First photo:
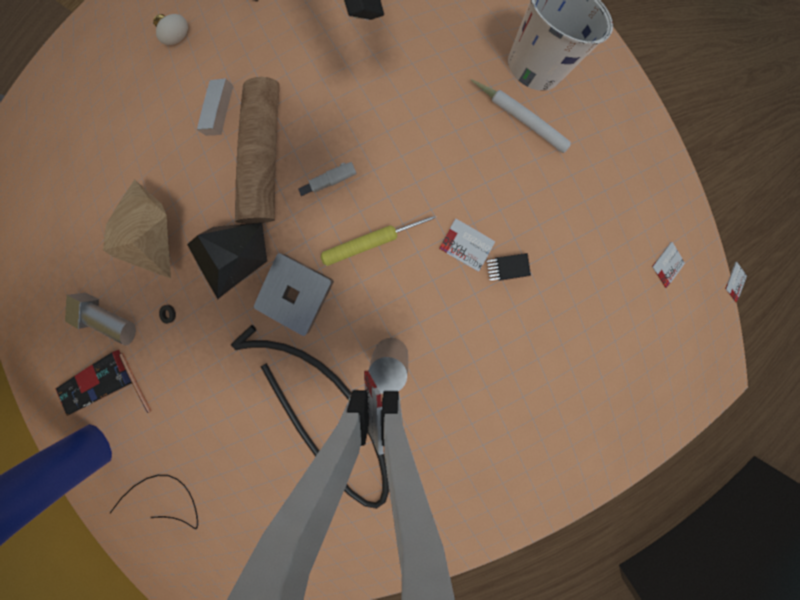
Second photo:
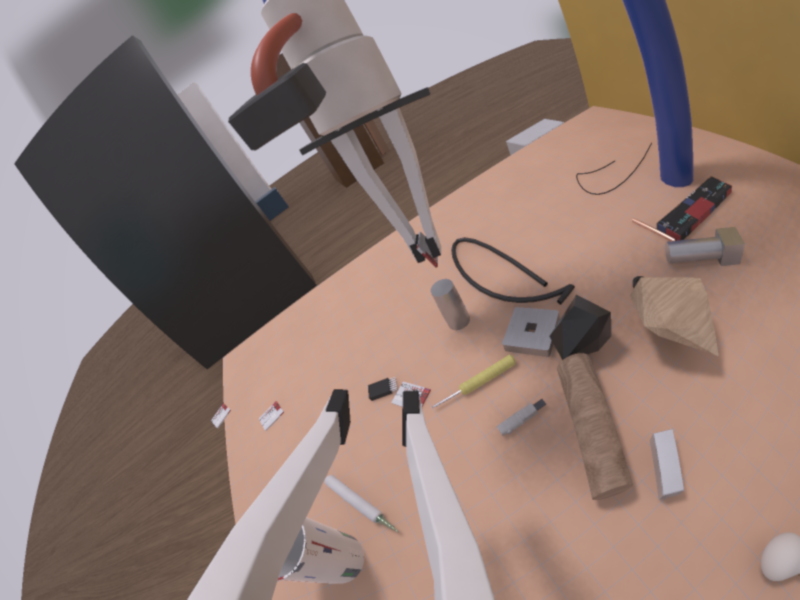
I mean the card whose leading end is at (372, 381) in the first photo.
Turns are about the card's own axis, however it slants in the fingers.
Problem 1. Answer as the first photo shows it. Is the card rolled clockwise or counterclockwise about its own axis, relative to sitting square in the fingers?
Counterclockwise

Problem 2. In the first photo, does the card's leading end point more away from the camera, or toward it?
Toward

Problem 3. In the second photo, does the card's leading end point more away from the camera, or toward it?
Toward

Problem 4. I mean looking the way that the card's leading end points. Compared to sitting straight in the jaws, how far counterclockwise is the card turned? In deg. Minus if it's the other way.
-19

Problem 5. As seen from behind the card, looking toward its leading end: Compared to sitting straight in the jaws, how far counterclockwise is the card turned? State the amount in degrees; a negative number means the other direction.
-19

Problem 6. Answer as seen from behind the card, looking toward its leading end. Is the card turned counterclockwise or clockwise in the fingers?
Clockwise
